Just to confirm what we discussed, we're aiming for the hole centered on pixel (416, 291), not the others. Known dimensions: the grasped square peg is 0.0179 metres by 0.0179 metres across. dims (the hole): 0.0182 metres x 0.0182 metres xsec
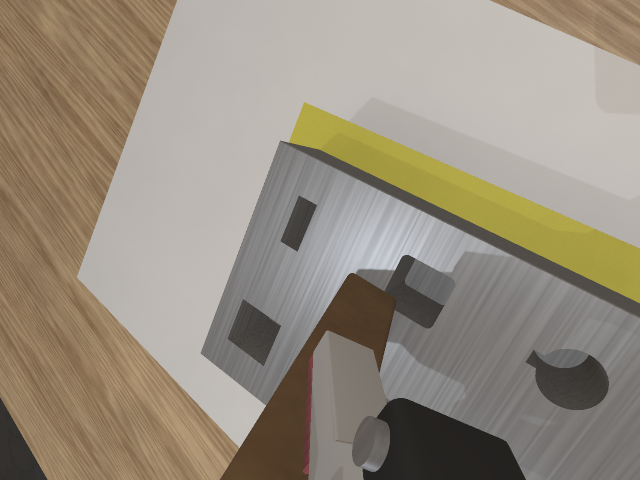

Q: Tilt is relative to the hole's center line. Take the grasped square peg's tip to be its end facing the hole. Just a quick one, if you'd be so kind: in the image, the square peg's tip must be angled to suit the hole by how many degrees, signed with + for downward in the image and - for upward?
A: +8°
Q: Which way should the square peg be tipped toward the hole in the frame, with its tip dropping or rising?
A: dropping
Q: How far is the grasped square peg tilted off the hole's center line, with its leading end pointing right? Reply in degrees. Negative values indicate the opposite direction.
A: -10
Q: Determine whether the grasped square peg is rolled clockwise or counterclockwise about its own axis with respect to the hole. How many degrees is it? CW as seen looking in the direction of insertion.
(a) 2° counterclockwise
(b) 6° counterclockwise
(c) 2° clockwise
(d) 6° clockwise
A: d
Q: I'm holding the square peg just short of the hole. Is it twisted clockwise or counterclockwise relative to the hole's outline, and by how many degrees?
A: Clockwise, 6 degrees.
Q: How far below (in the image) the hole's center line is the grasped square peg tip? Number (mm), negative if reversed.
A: +6
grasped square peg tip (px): [360, 306]
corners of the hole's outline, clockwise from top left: [404, 252], [458, 281], [429, 331], [379, 300]
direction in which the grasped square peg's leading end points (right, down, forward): [0.27, -0.25, 0.93]
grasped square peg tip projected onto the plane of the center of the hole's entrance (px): [363, 304]
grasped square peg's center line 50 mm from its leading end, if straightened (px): [280, 362]
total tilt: 13°
